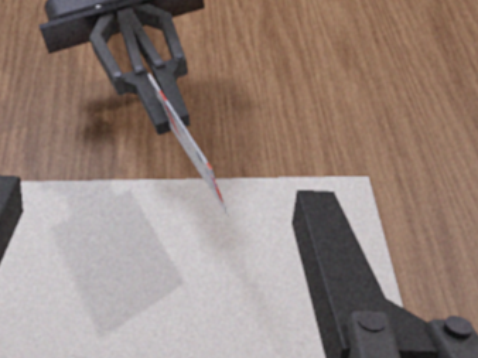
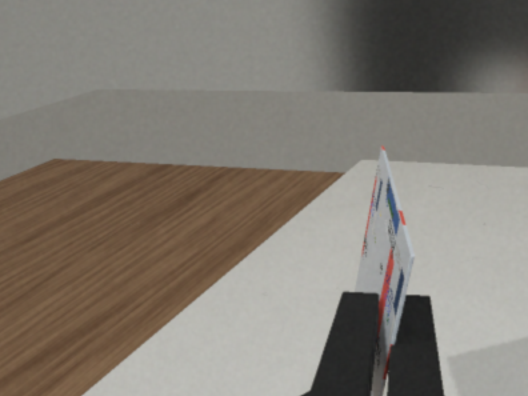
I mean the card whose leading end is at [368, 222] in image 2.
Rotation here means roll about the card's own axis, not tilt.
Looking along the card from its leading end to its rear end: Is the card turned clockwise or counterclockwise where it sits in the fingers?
counterclockwise

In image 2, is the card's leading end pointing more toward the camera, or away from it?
away

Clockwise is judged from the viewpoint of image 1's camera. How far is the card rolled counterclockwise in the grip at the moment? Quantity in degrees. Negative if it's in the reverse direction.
9

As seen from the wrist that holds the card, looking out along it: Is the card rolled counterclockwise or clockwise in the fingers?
clockwise
